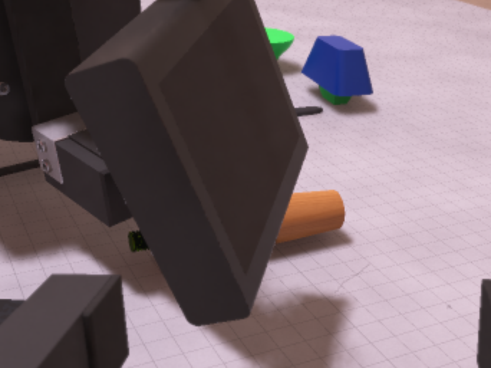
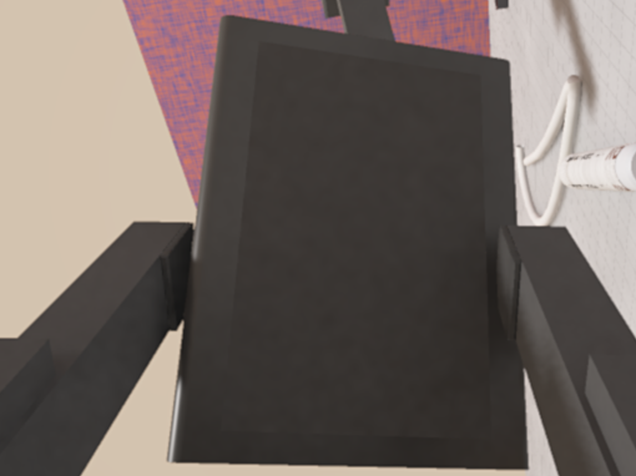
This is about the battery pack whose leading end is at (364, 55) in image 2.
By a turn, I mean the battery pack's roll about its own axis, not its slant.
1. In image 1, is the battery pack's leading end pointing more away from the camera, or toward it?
Toward
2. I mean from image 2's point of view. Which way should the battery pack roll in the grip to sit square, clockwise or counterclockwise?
Counterclockwise
